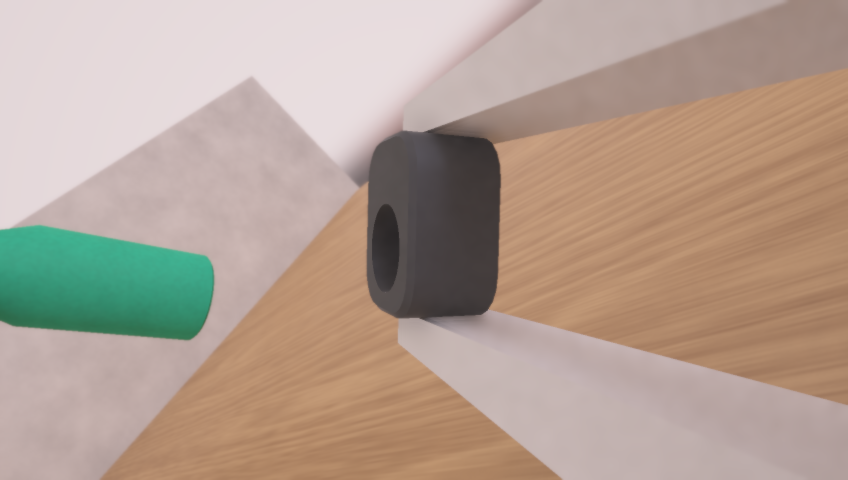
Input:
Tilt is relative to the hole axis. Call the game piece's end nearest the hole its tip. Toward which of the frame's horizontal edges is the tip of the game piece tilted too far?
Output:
Toward the bottom edge

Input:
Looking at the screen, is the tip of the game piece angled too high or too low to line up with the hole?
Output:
Too low

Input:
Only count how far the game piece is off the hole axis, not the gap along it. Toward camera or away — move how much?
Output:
8.9 mm toward the camera.

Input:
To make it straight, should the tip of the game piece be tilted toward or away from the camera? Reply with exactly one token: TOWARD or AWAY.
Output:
TOWARD

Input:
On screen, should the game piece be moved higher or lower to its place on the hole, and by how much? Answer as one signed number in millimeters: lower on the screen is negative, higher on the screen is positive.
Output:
+8.3 mm

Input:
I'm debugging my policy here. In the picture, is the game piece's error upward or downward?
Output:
Downward

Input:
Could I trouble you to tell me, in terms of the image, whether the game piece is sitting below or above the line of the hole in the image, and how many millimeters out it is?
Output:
Below, 8.3 mm
